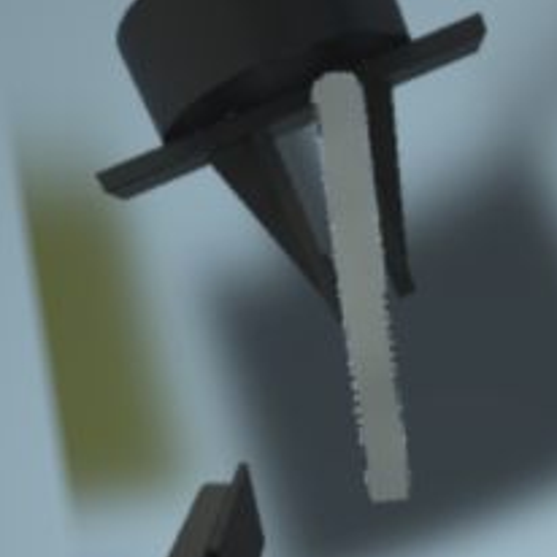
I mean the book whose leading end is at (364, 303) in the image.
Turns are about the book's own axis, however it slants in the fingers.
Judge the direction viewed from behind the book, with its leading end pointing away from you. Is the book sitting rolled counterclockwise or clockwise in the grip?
Counterclockwise
